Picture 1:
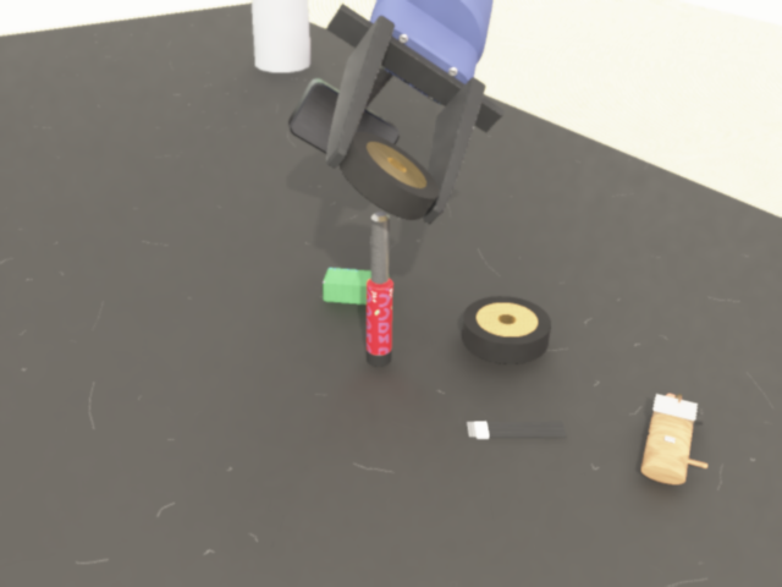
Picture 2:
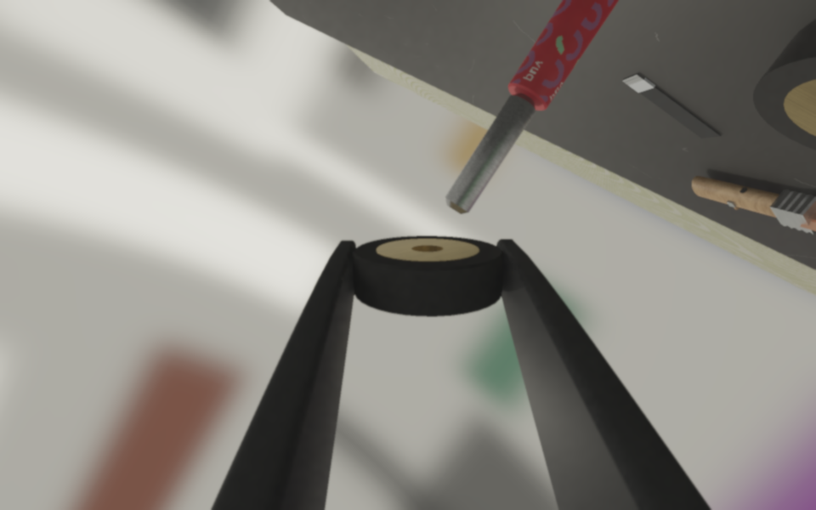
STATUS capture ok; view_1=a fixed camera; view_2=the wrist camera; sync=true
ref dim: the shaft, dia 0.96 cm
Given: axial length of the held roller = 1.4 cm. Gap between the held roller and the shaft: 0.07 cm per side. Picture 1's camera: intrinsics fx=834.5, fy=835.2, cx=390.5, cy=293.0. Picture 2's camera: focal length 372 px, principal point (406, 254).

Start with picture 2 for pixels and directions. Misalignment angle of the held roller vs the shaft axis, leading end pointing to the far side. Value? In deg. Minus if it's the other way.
-6
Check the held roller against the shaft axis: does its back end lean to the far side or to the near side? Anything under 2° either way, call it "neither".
far side
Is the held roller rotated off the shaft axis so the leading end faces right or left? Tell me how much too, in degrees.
32° left
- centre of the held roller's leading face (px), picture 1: (380, 187)
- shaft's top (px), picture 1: (380, 214)
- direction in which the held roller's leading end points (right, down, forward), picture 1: [-0.55, 0.71, 0.43]
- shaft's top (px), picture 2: (453, 209)
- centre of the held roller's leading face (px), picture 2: (427, 248)
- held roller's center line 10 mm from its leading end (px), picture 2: (427, 276)
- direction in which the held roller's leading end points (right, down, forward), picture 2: [-0.01, -0.97, -0.23]
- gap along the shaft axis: 16 mm
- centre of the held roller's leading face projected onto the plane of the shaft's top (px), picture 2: (453, 209)
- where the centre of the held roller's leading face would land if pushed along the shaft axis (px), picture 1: (380, 215)
